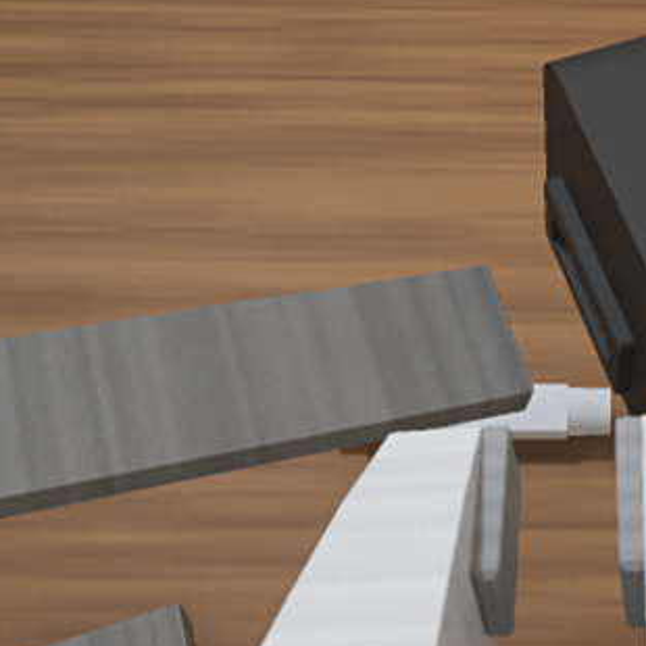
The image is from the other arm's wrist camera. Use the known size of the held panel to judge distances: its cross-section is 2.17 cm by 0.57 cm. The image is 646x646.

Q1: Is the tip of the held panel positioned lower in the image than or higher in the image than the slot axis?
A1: Lower
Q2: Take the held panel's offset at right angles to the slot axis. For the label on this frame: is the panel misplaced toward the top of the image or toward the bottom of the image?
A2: Bottom
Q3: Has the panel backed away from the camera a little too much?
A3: Yes
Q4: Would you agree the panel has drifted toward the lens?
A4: No
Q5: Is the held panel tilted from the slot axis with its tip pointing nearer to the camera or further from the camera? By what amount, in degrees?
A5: Further, 13.3°
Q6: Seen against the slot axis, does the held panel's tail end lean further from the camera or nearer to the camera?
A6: Nearer
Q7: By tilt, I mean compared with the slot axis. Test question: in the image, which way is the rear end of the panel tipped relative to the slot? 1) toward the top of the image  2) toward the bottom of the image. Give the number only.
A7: 1
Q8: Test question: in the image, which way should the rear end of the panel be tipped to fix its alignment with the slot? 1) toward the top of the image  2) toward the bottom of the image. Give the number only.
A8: 2
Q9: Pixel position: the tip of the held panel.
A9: [506, 336]
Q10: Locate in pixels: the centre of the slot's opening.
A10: [579, 287]
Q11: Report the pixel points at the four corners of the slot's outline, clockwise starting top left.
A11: [551, 212], [608, 341], [606, 364], [552, 238]
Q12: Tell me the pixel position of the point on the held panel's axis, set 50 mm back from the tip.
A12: [143, 401]
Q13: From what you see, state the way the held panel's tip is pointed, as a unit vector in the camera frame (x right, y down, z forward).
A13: [0.90, -0.16, 0.41]
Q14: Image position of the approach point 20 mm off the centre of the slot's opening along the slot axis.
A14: [446, 329]
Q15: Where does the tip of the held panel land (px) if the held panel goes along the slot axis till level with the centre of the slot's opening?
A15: [582, 312]
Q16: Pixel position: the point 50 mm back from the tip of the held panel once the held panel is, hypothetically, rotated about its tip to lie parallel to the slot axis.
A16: [160, 446]
